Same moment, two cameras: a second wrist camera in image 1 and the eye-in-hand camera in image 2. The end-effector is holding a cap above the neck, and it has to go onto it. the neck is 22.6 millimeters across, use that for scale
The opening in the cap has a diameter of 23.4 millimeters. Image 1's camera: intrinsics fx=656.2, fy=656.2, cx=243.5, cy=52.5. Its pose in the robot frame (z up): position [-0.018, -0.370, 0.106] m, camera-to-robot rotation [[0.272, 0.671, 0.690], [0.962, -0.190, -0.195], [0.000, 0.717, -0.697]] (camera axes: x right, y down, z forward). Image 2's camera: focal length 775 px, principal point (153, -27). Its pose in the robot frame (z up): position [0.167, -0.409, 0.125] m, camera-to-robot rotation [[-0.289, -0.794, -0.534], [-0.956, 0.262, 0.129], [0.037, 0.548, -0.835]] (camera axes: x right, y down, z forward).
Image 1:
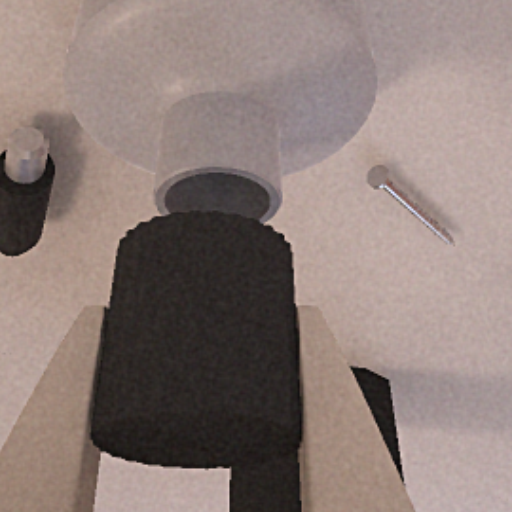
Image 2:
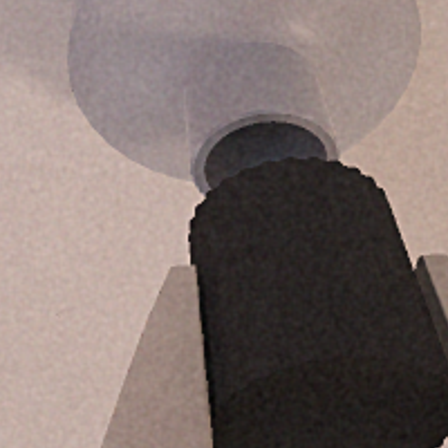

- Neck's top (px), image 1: (217, 202)
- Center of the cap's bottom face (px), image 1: (205, 255)
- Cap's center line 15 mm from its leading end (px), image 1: (201, 351)
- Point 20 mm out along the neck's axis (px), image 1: (213, 317)
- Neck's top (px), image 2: (265, 166)
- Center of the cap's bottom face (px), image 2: (289, 228)
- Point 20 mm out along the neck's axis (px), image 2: (290, 284)
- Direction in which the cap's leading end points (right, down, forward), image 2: [-0.04, -0.55, 0.84]
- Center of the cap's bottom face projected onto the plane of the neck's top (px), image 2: (276, 170)
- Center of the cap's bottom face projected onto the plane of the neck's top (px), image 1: (207, 199)

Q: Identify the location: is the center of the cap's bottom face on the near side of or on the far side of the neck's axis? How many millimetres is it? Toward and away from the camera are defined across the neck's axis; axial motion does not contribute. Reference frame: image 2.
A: 1.4 mm to the far side

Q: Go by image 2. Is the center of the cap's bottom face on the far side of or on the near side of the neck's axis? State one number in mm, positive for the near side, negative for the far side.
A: -1.4

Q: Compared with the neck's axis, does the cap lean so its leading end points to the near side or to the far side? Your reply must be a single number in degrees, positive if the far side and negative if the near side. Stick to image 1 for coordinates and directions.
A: 0.0

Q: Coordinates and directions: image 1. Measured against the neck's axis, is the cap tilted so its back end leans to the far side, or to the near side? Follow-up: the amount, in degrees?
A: 0.0 degrees
